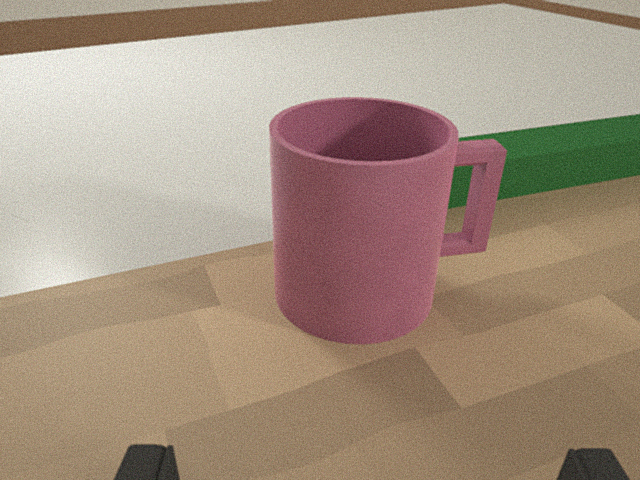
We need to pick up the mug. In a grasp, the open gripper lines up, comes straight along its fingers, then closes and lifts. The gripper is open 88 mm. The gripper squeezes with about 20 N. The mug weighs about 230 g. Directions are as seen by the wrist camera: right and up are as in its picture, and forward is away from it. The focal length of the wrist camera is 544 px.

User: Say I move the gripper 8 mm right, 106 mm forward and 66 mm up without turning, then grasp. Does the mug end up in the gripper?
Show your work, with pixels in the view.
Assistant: Open fingertips: [261, 206] and [467, 209]
Their height above the table: 63 mm
Way in: clear.
The fingers overlap it by 17 mm from their tips.
They meet a corner or a slope.
That's too steep for friction to hold.
Answer: No

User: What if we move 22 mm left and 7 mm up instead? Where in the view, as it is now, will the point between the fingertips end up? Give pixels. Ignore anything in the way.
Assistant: [273, 439]

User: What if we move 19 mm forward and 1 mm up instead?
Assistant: [362, 434]
